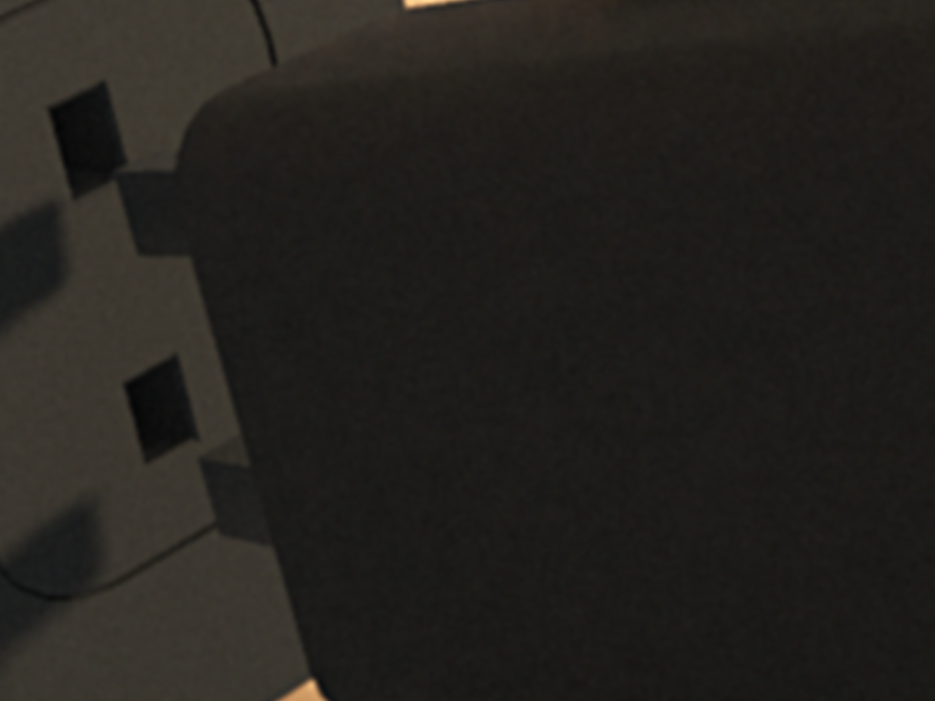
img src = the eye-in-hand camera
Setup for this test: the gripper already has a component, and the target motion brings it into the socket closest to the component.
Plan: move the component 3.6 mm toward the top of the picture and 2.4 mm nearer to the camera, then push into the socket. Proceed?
Not yet. Tilt the component's rear end 7° toward the bottom of the picture, pivoting on its leading end. Roll it 2° anticlockwise, as seen from its rear end. Then make that move, and guide it straight in.
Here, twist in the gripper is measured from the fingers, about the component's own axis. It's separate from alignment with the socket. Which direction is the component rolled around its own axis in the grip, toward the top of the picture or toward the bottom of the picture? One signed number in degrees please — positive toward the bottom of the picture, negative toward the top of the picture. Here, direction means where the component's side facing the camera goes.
26
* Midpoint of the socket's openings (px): [126, 282]
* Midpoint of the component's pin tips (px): [183, 347]
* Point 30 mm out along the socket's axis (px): [453, 353]
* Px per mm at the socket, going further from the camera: 10.8
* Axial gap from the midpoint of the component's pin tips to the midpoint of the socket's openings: 5.0 mm
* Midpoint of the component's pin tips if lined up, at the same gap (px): [171, 292]
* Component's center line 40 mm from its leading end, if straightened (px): [704, 482]
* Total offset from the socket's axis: 4.3 mm
